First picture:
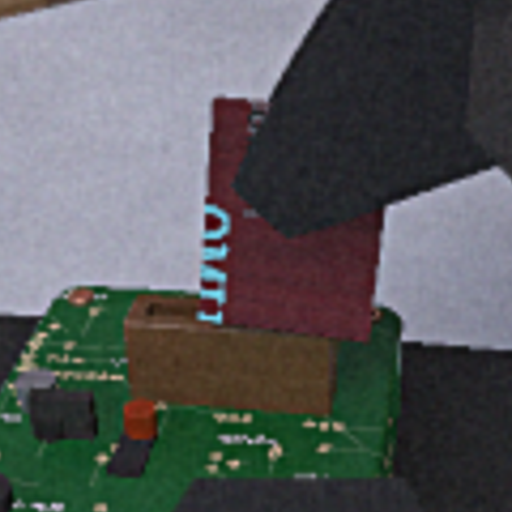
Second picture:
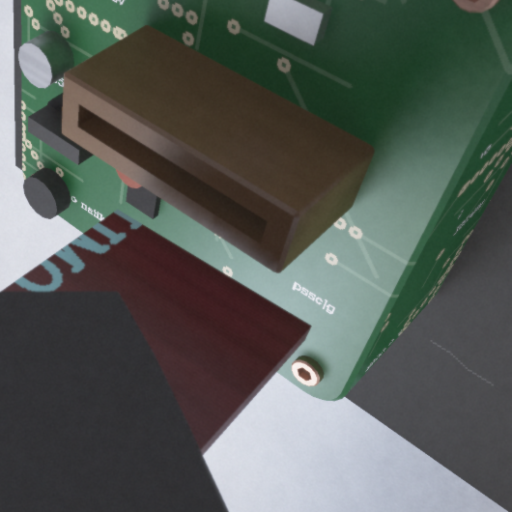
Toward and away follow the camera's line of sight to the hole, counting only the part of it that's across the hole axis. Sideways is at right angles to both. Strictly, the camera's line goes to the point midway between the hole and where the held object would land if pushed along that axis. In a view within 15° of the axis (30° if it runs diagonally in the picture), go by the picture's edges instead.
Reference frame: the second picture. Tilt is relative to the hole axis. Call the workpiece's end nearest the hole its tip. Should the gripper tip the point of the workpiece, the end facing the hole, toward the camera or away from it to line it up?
Toward the camera
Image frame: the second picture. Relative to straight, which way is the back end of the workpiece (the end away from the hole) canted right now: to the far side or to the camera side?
Camera side
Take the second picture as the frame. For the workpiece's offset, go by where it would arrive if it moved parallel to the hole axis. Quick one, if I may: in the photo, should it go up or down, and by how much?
Up, 11 mm
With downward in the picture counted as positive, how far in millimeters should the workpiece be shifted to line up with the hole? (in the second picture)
-11 mm
